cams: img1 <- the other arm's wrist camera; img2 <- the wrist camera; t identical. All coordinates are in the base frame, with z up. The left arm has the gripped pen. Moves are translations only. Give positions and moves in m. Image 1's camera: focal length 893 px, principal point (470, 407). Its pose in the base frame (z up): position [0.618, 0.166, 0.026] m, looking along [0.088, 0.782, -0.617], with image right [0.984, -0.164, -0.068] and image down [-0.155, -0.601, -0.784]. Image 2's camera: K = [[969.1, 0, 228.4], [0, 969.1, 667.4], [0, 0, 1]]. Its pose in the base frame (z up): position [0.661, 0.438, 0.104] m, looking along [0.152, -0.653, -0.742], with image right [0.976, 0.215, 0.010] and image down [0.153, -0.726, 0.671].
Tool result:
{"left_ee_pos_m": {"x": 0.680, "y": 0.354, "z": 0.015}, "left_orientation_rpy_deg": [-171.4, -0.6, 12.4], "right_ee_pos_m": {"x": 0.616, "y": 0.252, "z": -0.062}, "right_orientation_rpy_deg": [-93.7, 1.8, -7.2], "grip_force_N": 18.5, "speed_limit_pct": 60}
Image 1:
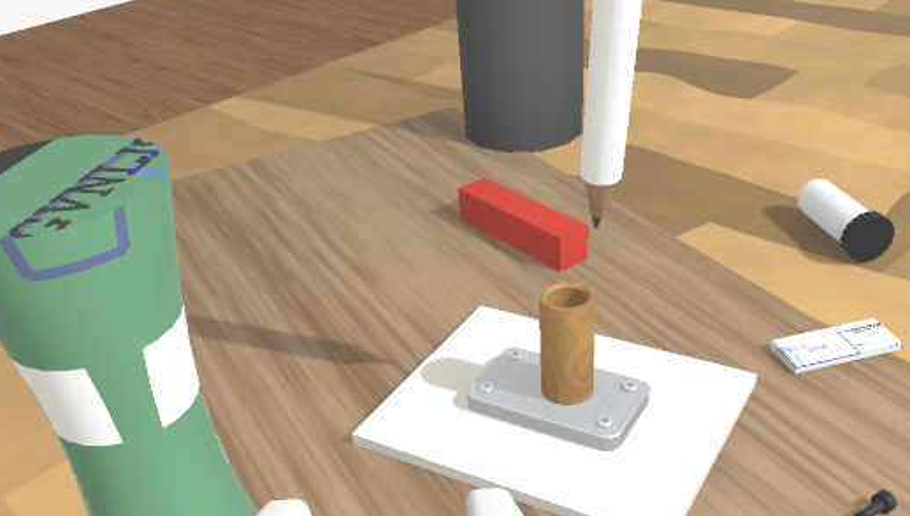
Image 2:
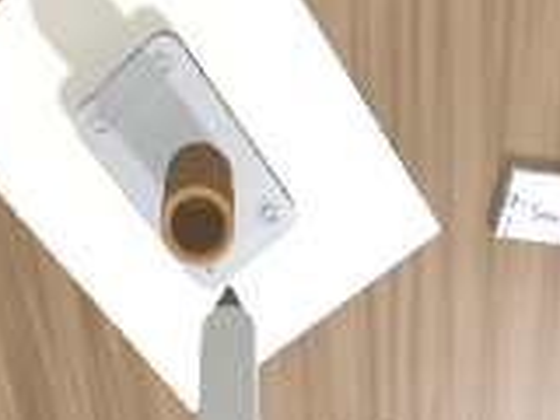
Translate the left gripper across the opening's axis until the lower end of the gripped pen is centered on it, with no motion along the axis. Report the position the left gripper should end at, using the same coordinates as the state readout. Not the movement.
{"x": 0.673, "y": 0.357, "z": 0.015}
